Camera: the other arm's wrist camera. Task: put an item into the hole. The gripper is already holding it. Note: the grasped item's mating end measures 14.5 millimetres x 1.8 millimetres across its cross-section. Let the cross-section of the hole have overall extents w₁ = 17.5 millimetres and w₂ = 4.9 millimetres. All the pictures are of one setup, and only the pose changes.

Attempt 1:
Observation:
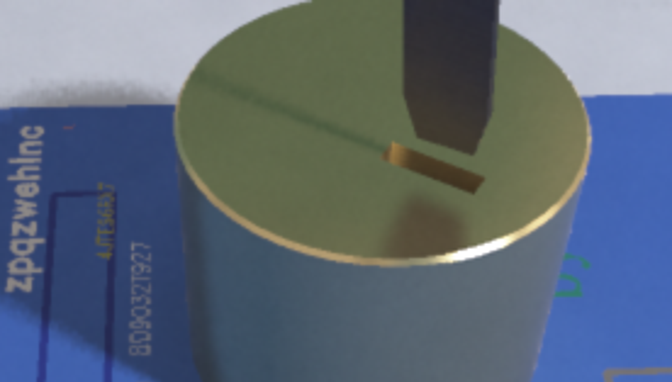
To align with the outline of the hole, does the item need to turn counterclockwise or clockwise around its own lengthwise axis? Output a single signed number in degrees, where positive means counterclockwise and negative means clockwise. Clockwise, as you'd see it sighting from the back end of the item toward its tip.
0
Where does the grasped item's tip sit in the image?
x=446, y=145
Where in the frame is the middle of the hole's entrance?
x=432, y=167
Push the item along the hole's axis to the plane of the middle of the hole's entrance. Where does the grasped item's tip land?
x=441, y=176

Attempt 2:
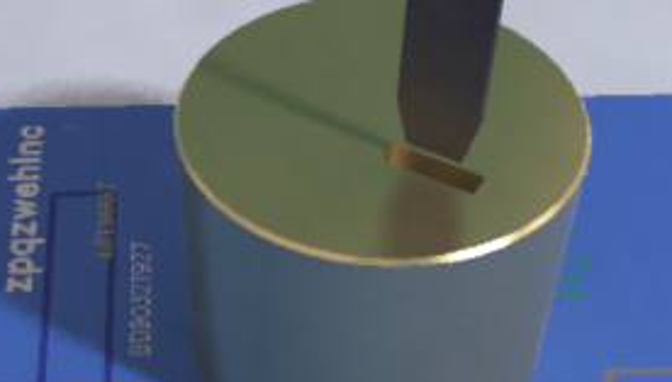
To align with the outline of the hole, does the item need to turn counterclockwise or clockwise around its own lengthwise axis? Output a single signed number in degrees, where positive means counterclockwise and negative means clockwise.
0
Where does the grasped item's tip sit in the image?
x=434, y=151
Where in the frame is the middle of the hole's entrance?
x=432, y=167
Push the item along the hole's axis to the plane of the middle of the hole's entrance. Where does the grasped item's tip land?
x=432, y=167

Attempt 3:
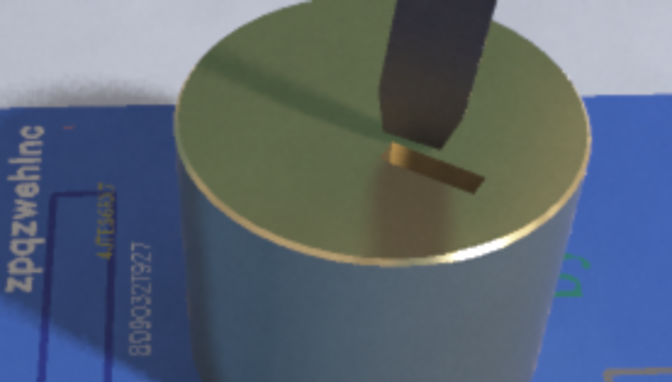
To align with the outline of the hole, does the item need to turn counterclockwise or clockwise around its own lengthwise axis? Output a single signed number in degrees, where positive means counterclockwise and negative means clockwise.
-12
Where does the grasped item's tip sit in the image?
x=412, y=139
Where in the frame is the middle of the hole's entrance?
x=432, y=167
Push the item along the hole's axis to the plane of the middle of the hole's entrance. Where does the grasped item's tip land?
x=411, y=149

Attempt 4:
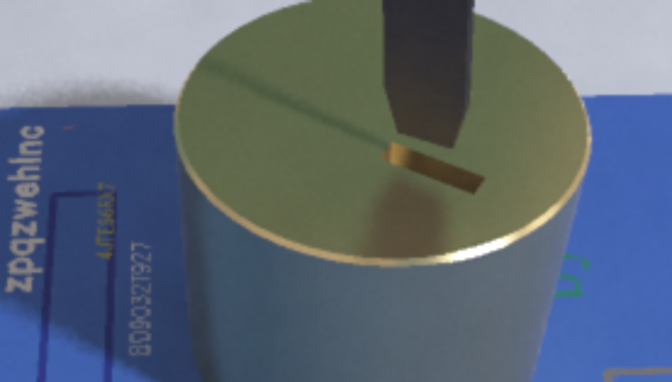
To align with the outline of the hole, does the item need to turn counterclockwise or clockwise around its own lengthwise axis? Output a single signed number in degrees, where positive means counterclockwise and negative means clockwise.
3
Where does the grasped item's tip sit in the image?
x=425, y=139
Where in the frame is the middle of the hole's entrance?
x=432, y=167
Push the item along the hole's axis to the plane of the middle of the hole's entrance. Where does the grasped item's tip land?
x=422, y=164

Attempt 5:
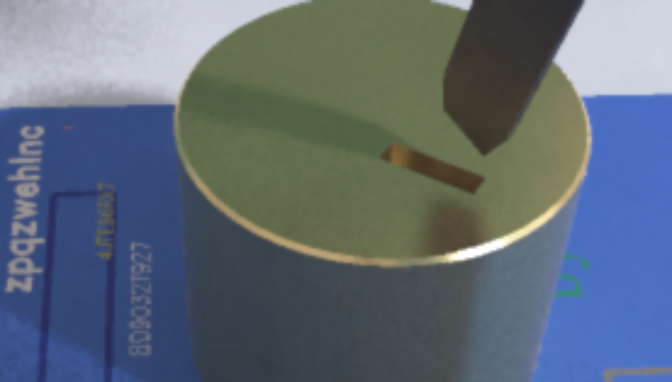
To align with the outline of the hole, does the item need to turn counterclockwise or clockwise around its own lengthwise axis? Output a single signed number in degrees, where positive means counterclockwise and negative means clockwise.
19
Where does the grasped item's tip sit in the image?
x=465, y=131
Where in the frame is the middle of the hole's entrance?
x=432, y=167
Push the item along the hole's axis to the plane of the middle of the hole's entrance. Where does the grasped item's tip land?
x=459, y=168

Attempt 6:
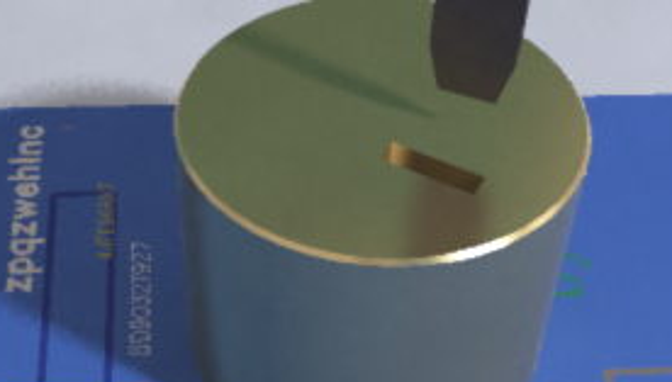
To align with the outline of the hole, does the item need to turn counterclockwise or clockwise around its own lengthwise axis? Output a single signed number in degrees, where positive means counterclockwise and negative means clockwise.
-7
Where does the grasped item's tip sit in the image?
x=467, y=94
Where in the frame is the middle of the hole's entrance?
x=432, y=167
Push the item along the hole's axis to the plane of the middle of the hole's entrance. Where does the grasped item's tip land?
x=461, y=133

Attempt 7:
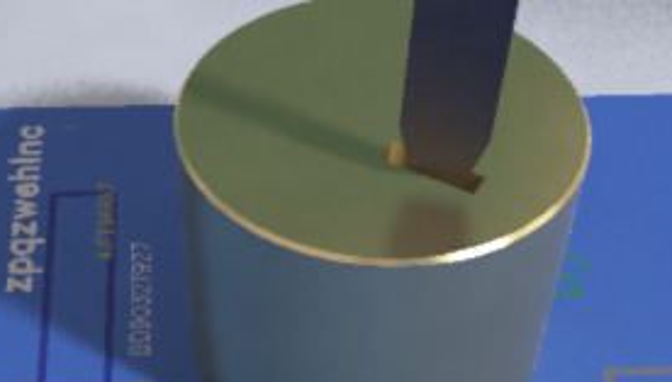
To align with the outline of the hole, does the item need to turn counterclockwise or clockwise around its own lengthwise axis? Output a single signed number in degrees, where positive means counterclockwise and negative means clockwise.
-18
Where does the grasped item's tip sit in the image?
x=439, y=167
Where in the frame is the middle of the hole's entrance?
x=432, y=167
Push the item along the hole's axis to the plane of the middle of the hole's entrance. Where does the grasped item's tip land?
x=436, y=185
